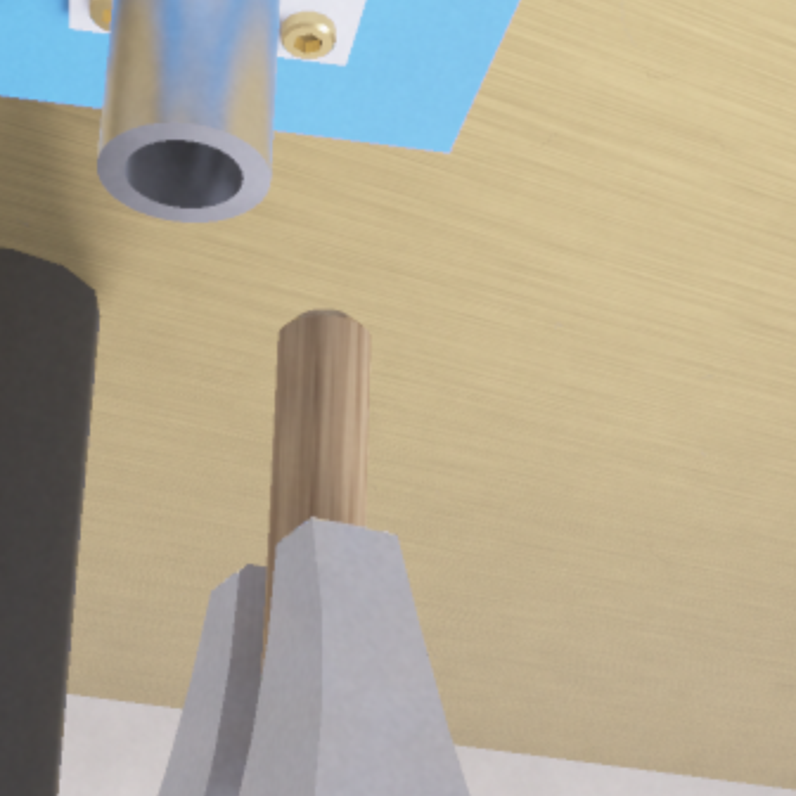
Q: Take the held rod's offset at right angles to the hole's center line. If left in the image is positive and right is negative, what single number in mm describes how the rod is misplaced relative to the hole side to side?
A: -14 mm
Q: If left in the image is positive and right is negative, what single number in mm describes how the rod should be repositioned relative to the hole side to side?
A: +14 mm
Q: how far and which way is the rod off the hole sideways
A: 14 mm right
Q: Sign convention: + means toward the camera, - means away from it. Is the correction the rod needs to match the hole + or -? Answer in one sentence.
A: The correction is +.
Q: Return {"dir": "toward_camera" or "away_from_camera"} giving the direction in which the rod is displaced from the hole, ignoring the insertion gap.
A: {"dir": "away_from_camera"}
